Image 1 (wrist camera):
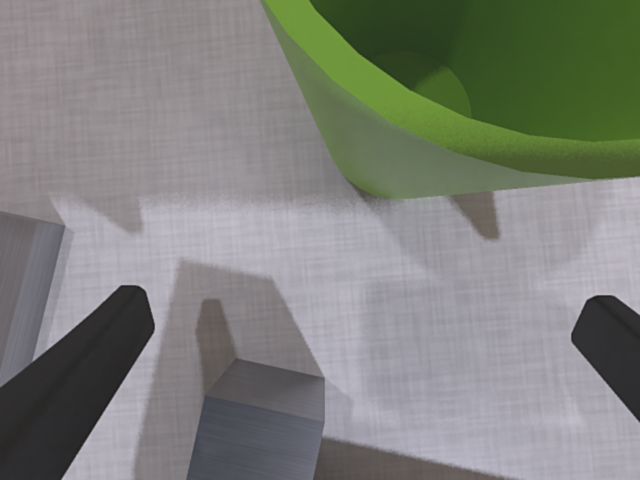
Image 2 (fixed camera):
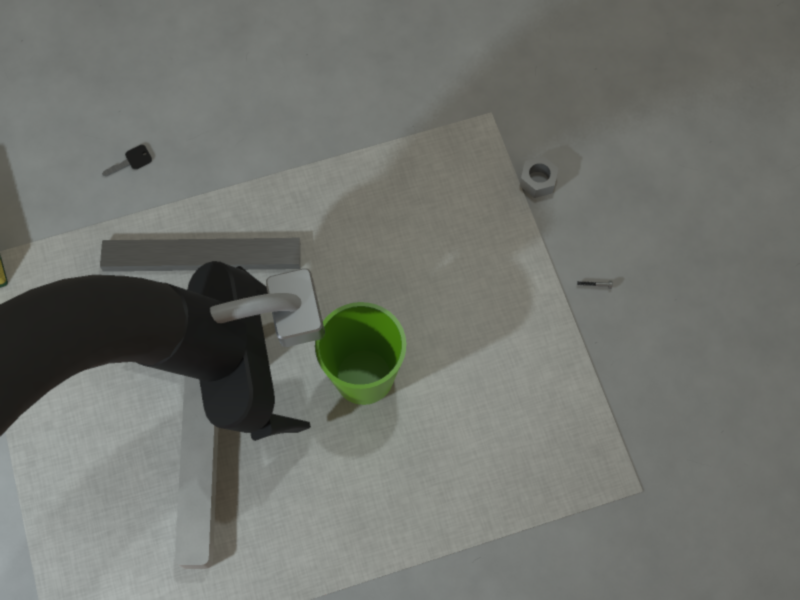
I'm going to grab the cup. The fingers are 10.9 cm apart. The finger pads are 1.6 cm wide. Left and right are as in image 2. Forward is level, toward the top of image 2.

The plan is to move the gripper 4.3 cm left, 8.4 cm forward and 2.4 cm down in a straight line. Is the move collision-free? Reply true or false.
false
